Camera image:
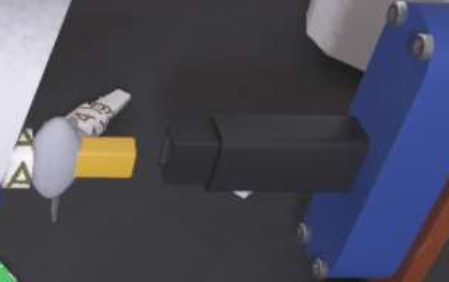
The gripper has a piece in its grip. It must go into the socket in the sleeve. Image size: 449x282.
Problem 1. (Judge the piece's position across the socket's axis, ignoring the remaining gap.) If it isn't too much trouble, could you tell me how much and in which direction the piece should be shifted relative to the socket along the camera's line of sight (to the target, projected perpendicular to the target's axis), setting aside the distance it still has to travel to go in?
59.8 mm away from the camera
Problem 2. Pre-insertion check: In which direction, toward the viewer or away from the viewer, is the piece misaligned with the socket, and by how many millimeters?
Toward the viewer, 59.8 mm
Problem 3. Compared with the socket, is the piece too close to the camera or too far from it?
Too close
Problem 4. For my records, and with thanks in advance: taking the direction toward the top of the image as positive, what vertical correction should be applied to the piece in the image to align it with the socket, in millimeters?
+1.6 mm
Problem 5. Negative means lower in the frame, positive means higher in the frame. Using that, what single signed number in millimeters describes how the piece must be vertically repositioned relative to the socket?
+1.6 mm
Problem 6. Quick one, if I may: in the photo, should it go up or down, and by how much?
Up, 1.6 mm
